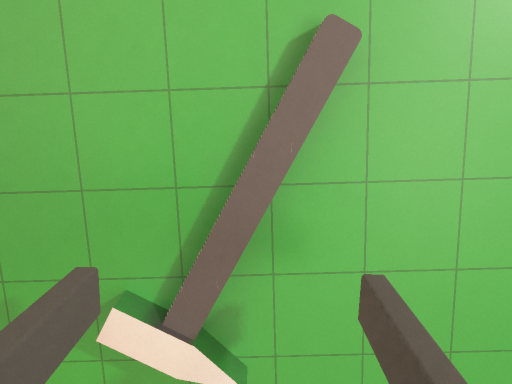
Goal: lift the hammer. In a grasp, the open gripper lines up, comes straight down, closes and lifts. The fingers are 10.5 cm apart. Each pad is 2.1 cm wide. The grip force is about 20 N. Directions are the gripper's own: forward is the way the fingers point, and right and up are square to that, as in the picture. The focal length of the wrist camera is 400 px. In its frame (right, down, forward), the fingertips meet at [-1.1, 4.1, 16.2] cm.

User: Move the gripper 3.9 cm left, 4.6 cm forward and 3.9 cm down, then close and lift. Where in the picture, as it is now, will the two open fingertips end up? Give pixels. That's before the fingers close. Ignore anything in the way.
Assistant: [63, 319] and [259, 324]

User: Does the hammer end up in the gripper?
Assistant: Yes

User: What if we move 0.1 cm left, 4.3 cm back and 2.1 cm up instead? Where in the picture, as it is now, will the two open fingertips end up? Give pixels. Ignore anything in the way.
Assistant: [35, 288] and [397, 298]

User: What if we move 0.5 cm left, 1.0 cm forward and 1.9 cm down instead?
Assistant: [99, 320] and [338, 326]

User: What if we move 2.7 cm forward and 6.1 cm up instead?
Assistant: [116, 135] and [354, 141]

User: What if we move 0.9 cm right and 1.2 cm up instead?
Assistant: [122, 263] and [383, 270]

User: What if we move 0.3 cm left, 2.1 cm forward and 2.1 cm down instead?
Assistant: [113, 312] and [337, 318]

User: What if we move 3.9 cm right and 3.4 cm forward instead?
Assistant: [207, 261] and [421, 267]
